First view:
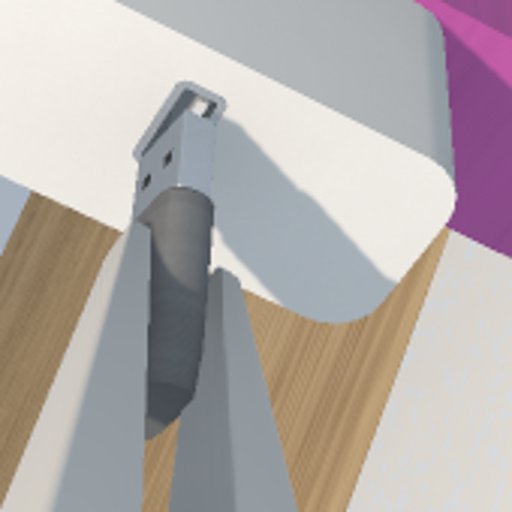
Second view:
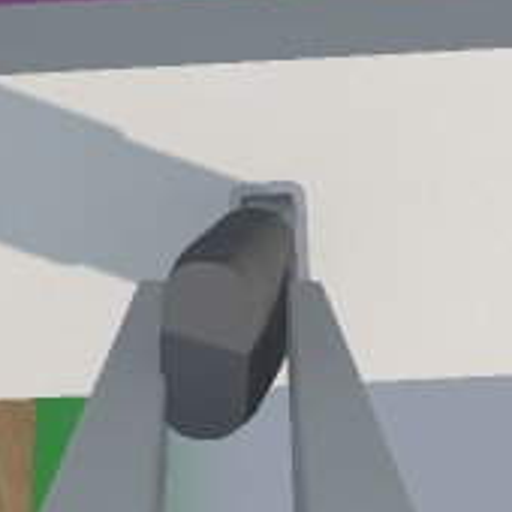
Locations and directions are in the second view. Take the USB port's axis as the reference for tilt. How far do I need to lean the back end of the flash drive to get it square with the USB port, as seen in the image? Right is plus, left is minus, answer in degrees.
8°
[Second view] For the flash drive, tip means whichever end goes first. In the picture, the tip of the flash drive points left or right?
right
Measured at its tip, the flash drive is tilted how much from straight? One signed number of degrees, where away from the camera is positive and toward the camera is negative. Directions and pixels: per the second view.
+10°
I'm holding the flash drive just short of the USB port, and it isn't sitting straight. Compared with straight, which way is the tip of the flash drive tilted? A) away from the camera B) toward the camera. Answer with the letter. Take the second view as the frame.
A
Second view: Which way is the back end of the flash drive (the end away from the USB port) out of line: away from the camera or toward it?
Toward it
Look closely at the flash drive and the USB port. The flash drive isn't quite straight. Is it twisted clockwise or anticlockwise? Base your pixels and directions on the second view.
clockwise
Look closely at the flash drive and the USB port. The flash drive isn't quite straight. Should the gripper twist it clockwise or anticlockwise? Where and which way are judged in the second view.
anticlockwise
